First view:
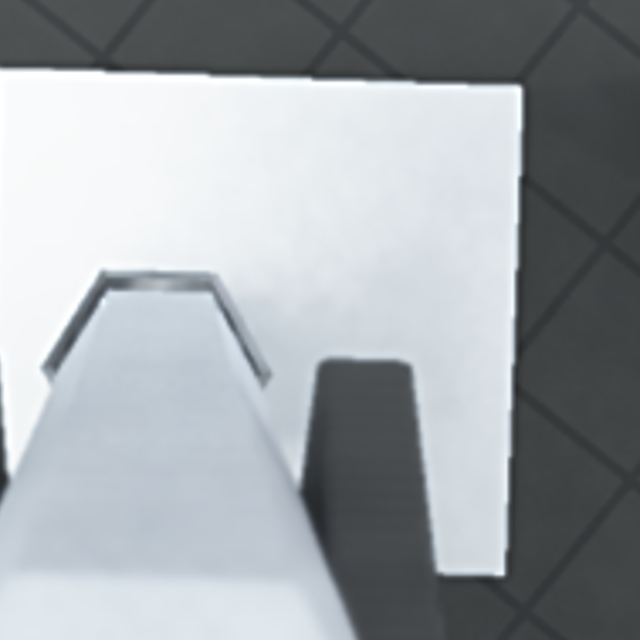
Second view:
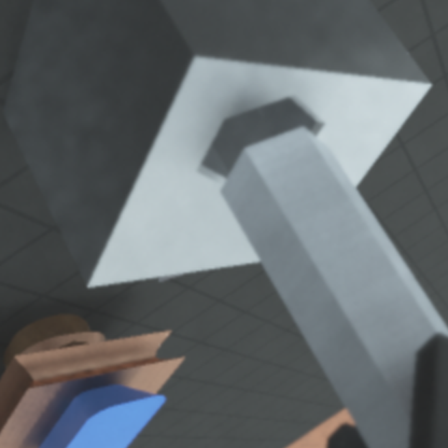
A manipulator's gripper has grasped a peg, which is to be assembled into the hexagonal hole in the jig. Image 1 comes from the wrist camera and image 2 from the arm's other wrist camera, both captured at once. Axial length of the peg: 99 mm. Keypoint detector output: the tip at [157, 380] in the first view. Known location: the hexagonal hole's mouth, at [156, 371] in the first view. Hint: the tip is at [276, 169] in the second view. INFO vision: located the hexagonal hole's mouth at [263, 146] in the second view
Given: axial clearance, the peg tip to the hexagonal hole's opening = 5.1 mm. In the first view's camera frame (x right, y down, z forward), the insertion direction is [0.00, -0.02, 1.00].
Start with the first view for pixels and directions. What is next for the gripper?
It's lined up and straight, so push it straight in.

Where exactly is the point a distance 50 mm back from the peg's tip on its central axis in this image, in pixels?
[153, 500]

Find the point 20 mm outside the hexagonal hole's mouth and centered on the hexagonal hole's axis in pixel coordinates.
[154, 406]

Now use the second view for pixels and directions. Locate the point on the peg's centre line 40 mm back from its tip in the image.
[397, 364]

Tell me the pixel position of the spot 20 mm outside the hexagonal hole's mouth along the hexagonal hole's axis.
[319, 236]

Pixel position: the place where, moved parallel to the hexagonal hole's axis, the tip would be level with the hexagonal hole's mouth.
[262, 146]

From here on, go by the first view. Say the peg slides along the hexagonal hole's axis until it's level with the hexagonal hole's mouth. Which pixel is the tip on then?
[157, 372]
